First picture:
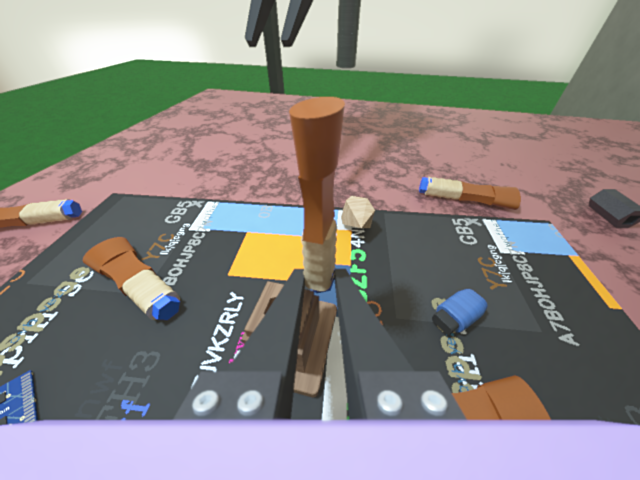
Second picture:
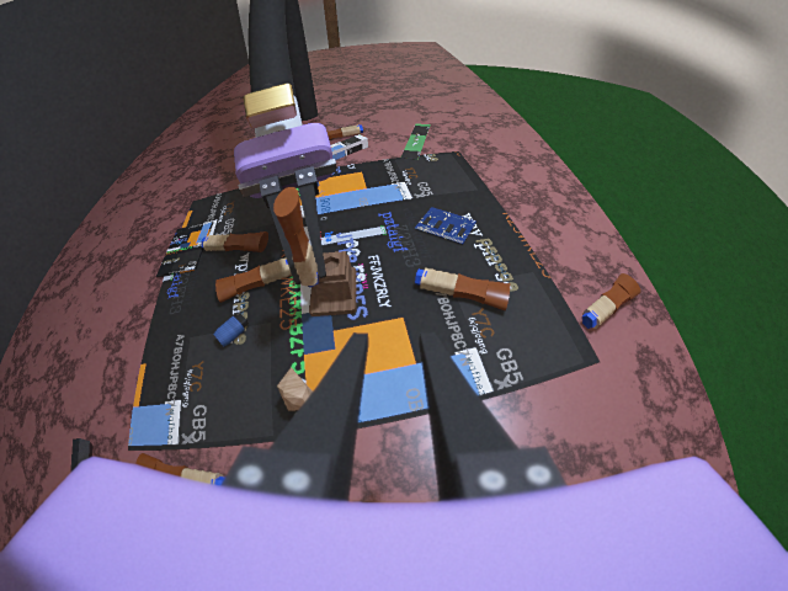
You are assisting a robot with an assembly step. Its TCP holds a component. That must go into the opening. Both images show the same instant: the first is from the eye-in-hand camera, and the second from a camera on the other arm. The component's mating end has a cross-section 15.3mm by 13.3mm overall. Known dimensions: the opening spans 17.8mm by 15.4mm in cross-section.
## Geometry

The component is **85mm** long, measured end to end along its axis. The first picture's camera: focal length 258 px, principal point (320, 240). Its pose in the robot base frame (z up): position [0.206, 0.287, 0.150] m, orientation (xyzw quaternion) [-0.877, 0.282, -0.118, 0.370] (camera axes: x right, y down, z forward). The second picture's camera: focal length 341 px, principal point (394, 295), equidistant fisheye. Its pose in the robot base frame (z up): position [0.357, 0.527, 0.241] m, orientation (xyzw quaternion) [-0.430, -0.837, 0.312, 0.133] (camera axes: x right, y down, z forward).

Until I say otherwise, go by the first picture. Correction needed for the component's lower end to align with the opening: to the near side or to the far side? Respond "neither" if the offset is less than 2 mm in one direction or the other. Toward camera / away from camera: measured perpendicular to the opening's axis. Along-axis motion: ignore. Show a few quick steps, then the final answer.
The first picture: leading end at (320, 283), opening at (281, 308)
The second picture: leading end at (311, 280), opening at (330, 263)
Let g be the gap along the axis, d the offset away from the first picture's camera, and s the offset to the right in the first picture
s ≈ 21.0 mm
In the first picture it looks 8.2 mm out along the axis: 0.53 g + 0.84 d - 0.13 s = 8.2
In the second picture it looks -9.8 mm out along the axis: 0.73 g - 0.68 d - 0.09 s = -9.8
Solving: g = 0.8 mm, d = 12.5 mm
So: near side
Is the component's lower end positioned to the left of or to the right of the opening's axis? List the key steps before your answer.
Leading end at (320, 283), opening at (281, 308)
Gap along the axis ≈ 0.8 mm
Pushed straight in, it lands at (320, 284)
Its miss has a component of 41.0 px right
Scale that way ≈ 1.95 px/mm
Offset = 41.0 / 1.95 = 21.0 mm
So: right
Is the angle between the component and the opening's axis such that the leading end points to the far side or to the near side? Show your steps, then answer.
If it were straight, the component would be seen about 36° from end-on
It's seen about 41° from end-on
Its back end leans 41 - 36 = 5° to the far side, so its leading end points to the near side
So: near side
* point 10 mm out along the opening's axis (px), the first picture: (279, 297)
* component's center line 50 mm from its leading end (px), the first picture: (319, 201)
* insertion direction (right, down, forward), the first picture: [0.00, 0.72, 0.70]
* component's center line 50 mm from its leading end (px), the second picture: (297, 238)
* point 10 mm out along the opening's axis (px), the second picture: (328, 255)
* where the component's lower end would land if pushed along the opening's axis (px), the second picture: (311, 281)
